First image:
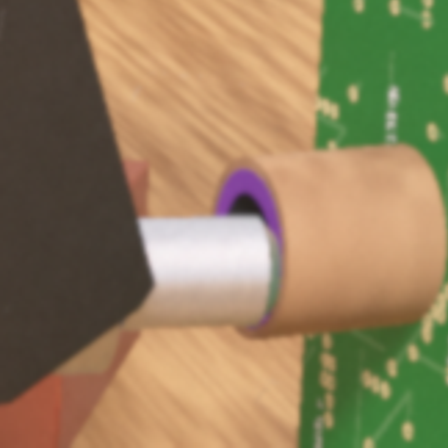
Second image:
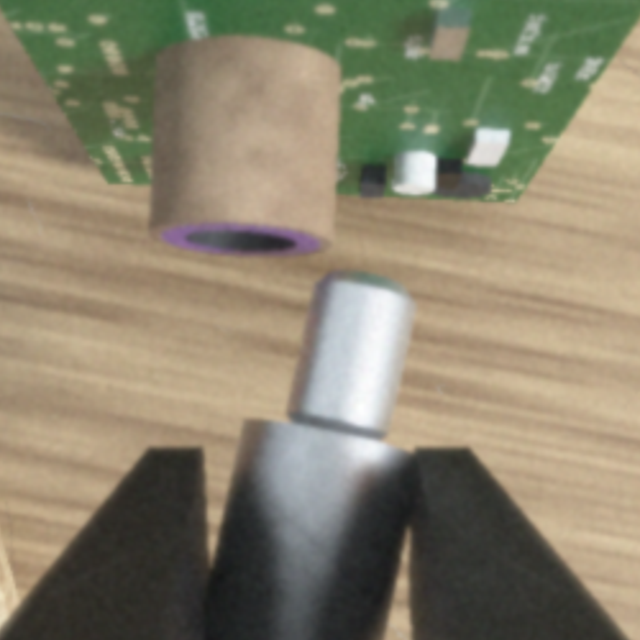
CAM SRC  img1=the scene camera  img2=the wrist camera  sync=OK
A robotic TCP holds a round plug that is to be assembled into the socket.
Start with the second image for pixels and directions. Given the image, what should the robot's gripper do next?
Swing the round plug's back end 10 degrees right, pivoting on its leading end. Move the round plug 0.0111 m left and 0.0013 m away from the camera. Then push it straight in.
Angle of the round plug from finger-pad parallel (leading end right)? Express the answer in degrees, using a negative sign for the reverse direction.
+13
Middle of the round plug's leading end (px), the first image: (270, 270)
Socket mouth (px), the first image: (247, 248)
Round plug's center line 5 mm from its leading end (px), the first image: (210, 272)
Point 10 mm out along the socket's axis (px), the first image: (138, 259)
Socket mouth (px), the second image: (241, 240)
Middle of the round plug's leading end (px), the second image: (368, 280)
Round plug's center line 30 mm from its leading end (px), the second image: (293, 622)
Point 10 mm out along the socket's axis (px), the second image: (236, 356)
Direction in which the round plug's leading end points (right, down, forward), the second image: [0.21, -0.98, 0.03]
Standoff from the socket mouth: 0.0031 m
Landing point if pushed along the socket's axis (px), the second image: (369, 244)
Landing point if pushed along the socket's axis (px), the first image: (304, 267)
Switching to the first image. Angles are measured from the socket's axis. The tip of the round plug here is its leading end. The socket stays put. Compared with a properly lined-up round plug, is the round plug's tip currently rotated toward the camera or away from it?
The tip is rotated 9° toward the camera.
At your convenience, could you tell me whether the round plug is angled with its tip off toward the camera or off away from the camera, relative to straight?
Toward
